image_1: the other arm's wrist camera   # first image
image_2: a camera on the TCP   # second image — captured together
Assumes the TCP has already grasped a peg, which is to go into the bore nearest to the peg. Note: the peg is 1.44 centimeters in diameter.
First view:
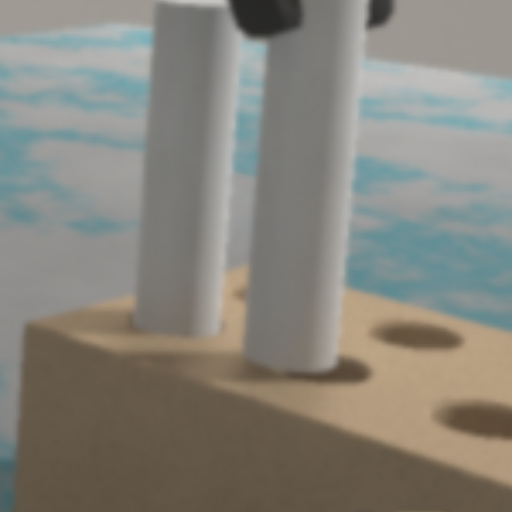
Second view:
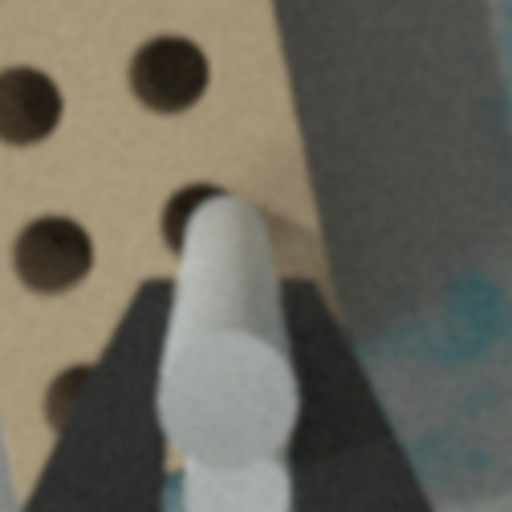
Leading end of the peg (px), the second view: [227, 236]
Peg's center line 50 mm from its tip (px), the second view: [227, 304]
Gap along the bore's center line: 2 mm
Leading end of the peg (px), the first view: [288, 356]
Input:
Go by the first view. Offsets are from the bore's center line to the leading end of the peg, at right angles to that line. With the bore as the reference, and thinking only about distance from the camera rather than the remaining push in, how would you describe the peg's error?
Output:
Closer to the camera than the target
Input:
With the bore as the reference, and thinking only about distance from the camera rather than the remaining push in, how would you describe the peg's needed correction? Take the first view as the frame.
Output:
Further from the camera
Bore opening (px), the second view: [202, 223]
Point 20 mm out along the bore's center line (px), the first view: [329, 241]
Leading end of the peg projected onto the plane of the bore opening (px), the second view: [227, 235]
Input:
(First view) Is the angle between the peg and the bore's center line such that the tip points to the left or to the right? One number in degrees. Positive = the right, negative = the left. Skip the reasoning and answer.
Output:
0
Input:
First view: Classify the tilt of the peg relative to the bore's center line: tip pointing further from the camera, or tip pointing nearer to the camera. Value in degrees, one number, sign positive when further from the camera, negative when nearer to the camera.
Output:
0
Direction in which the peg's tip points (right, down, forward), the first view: [-0.05, 0.99, 0.14]
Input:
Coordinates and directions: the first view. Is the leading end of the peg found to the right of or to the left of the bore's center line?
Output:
Left
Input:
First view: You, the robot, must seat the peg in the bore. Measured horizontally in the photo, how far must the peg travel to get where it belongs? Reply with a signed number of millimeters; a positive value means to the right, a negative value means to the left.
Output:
+5 mm
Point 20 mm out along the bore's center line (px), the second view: [200, 245]
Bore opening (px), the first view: [318, 366]
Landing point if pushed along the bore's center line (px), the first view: [288, 366]
